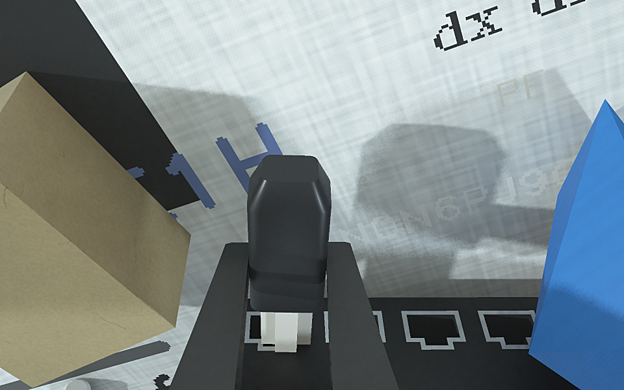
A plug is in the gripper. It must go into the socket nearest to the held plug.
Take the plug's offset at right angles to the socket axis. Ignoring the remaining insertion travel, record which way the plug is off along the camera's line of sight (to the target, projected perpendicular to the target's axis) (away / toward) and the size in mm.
Toward, 2 mm
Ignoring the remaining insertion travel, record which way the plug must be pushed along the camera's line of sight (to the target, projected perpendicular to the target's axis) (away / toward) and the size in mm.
Away, 2 mm
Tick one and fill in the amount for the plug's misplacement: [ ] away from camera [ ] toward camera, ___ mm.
Toward camera, 2 mm
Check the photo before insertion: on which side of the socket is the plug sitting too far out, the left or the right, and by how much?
The right, 3 mm
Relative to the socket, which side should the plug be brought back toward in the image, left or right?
Left
